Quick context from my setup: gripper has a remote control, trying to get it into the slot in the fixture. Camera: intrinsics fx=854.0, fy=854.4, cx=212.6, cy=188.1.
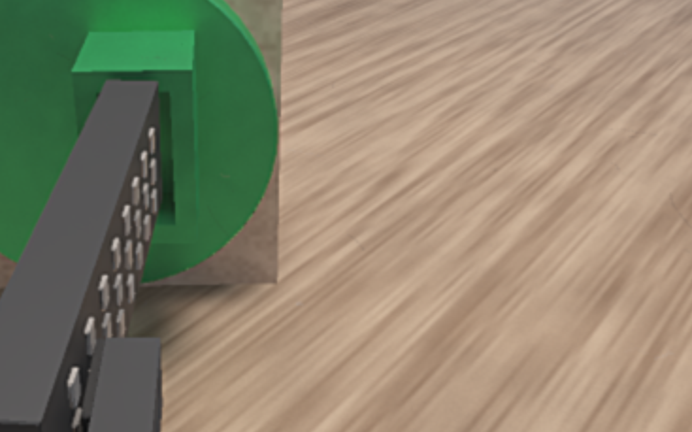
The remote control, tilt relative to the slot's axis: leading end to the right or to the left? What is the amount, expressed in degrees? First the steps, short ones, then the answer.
Leading end at [135, 140]
50 mm back along its center line: [98, 246]
If it were straight, that would be at [115, 237]
The difference has a component of 15.7 px to the left
At about 4.89 px/mm, that's 15.7 / 4.89 = 3.2 mm
Its rear end leans asin(3.2 / 50) = 4° that way, so its leading end points to the right
So: 4° right
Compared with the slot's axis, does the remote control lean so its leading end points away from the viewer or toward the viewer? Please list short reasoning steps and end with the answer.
Leading end at [135, 140]
50 mm back along its center line: [98, 246]
If it were straight, that would be at [115, 237]
The difference has a component of 11.8 px away from the viewer
At about 4.17 px/mm, that's 11.8 / 4.17 = 2.8 mm
Its rear end leans asin(2.8 / 50) = 3° that way, so its leading end points toward the viewer
So: Toward
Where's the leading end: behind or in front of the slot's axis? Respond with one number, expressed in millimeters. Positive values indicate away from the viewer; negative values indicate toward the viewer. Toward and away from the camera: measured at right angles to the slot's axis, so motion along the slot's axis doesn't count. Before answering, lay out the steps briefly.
Leading end at [135, 140], slot at [137, 161]
Gap along the axis ≈ 1.4 mm
Pushed straight in, it lands at [136, 137]
Its miss has a component of 22.8 px toward the viewer
Scale that way ≈ 3.49 px/mm
Offset = 22.8 / 3.49 = 6.5 mm
So: -6.5
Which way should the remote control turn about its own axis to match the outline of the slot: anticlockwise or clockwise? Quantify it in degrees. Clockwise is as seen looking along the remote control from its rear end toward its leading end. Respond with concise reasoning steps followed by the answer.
Across its leading end, its midline runs from [110, 139] to [160, 141]
Matched to the slot, that would run from [110, 139] to [160, 140]
So it's rolled about 1° clockwise
So: 1° anticlockwise
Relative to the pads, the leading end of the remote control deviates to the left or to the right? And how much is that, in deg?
4° right
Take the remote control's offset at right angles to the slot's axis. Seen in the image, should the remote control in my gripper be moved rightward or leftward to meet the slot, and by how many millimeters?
Rightward, 1.6 mm
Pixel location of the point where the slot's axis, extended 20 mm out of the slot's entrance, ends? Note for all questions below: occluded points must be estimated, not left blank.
[131, 196]
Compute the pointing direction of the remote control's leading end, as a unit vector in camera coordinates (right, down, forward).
[0.07, -0.49, 0.87]
